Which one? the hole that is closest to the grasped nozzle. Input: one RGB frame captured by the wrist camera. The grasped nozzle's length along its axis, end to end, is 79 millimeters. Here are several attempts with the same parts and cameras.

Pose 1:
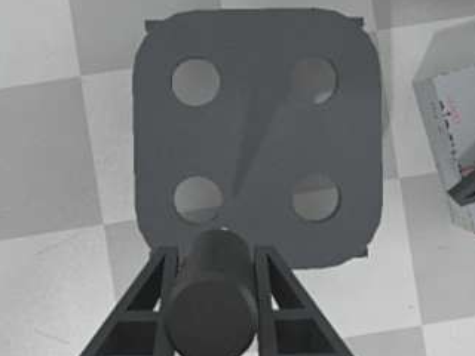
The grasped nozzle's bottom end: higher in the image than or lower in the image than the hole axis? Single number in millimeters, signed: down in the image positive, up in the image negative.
7.1

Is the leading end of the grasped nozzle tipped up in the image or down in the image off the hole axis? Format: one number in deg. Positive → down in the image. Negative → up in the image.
0

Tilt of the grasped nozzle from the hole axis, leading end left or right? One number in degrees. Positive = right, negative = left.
2
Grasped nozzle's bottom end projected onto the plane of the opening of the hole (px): (223, 225)
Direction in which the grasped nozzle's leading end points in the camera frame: [0.02, 0.00, 1.00]

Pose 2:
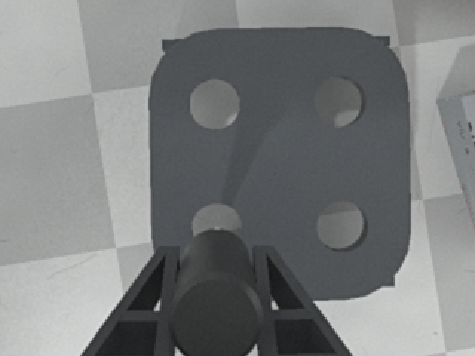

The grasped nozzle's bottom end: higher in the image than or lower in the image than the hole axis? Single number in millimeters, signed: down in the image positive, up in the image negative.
0.0

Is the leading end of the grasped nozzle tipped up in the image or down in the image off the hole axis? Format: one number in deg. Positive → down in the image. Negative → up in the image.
0

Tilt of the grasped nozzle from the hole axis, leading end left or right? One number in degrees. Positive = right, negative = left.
0
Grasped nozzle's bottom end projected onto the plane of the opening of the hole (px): (217, 229)
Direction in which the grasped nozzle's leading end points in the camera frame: [-0.01, -0.01, 1.00]

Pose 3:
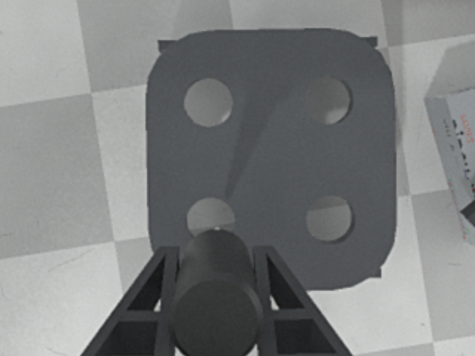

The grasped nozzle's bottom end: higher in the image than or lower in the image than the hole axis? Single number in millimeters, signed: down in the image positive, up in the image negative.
0.7

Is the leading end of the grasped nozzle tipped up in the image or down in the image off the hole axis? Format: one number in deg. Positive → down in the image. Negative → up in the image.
0

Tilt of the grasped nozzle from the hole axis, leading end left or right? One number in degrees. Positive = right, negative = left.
0
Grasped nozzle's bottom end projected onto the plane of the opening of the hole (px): (217, 224)
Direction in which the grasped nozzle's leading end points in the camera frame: [-0.01, -0.01, 1.00]
